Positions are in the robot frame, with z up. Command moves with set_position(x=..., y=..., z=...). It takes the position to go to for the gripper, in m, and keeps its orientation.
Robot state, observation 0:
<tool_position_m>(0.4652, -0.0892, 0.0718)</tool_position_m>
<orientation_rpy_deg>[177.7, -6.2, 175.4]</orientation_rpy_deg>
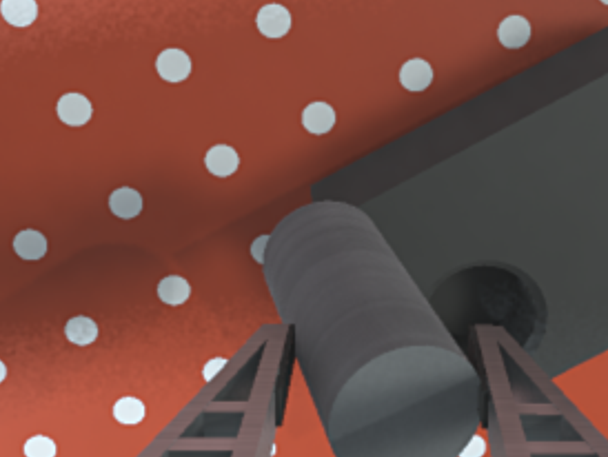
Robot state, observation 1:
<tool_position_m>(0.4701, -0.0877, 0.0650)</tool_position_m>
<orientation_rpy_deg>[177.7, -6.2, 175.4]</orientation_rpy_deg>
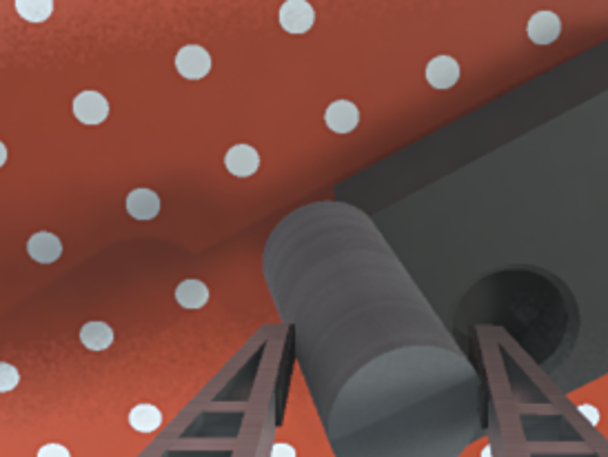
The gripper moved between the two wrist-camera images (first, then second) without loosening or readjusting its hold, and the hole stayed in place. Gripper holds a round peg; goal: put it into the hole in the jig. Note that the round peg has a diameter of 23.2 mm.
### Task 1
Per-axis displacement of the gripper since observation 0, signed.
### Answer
(0.0049, 0.0015, -0.0068)
